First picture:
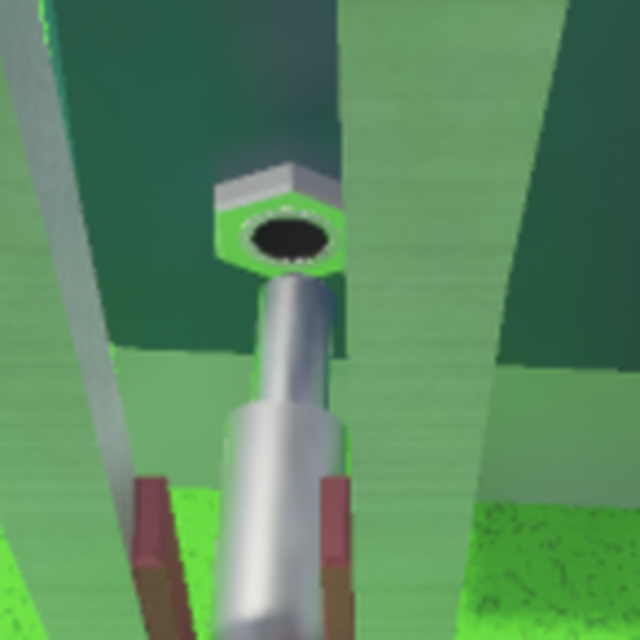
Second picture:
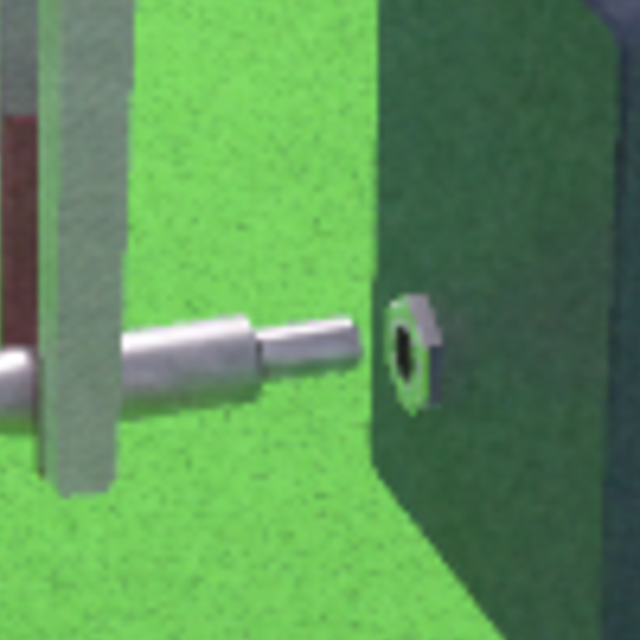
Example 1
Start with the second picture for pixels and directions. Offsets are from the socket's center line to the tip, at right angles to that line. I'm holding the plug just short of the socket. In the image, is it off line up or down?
up

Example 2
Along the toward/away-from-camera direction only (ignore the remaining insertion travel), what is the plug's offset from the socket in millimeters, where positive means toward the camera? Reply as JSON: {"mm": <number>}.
{"mm": 1.7}

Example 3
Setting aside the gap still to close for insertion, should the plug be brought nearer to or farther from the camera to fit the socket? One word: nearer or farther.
farther

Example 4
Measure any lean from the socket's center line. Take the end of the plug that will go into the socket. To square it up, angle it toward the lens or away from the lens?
Away from the lens

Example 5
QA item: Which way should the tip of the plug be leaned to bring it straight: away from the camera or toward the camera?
The tip should be leaned 4° away from the camera.

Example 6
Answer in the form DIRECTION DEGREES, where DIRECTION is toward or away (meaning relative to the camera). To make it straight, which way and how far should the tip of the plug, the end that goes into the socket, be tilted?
away 4
